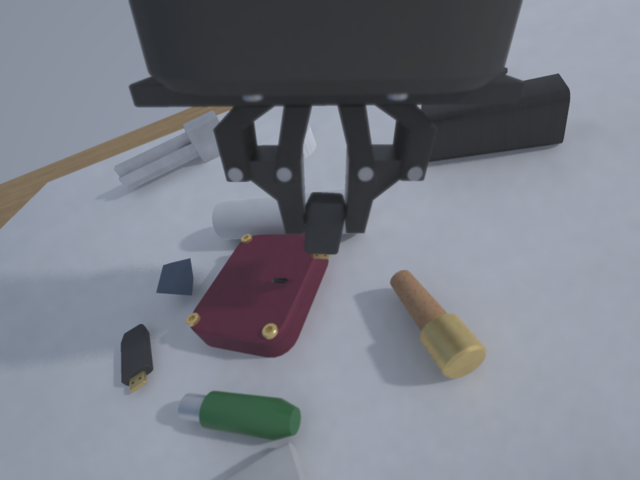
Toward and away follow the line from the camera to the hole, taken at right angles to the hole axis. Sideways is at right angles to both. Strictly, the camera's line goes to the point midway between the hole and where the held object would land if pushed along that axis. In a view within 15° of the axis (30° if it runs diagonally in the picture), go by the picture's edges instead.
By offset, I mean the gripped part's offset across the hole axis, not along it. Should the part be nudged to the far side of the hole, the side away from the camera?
Yes

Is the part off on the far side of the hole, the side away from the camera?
No

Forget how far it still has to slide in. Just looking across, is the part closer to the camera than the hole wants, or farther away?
closer

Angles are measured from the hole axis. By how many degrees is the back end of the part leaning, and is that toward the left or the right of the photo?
12.6°, toward the right.

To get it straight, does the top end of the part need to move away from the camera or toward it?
Away

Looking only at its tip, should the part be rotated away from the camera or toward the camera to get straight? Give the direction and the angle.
Toward the camera, 23.1°

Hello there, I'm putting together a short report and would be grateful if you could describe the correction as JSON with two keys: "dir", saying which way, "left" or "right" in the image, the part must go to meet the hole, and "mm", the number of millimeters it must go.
{"dir": "left", "mm": 22.1}

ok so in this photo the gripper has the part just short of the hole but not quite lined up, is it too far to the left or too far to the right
too far to the right

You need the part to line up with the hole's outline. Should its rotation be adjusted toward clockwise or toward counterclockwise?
It should be adjusted toward clockwise.

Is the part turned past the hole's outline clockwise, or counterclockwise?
counterclockwise

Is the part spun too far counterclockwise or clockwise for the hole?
Counterclockwise
